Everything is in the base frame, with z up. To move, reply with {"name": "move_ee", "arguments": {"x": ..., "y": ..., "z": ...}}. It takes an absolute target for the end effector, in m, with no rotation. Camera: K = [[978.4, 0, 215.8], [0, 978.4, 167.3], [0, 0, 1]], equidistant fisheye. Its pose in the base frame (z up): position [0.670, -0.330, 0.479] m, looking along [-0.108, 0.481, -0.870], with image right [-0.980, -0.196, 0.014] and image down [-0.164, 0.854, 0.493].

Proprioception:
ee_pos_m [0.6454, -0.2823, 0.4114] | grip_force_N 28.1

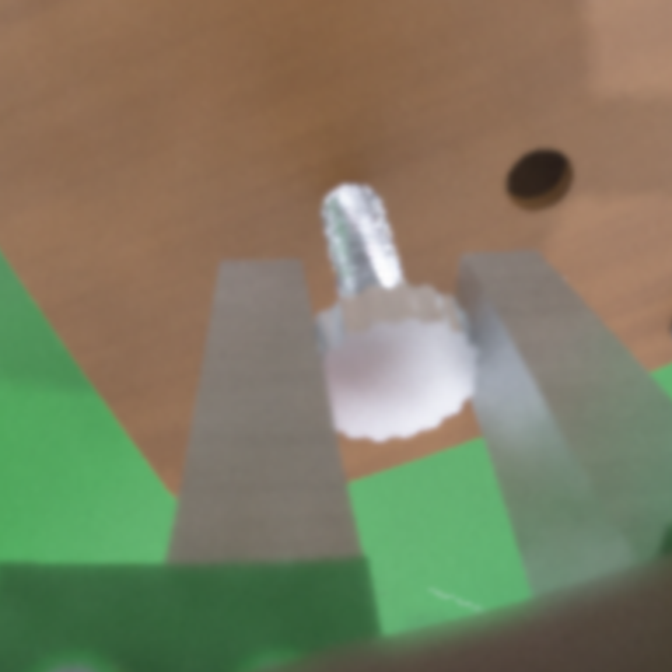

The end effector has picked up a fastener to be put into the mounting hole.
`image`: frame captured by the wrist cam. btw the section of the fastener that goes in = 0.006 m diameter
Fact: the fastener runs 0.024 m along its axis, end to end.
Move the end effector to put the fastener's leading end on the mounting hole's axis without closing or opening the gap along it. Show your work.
Now at [0.6454, -0.2823, 0.4114]
Move by [-0.0193, -0.0057, 0.0000]
x: 0.6454 - 0.0193 = 0.6261
y: -0.2823 - 0.0057 = -0.2880
z: 0.4114 + 0.0000 = 0.4114
Answer: {"name": "move_ee", "arguments": {"x": 0.6261, "y": -0.2880, "z": 0.4114}}
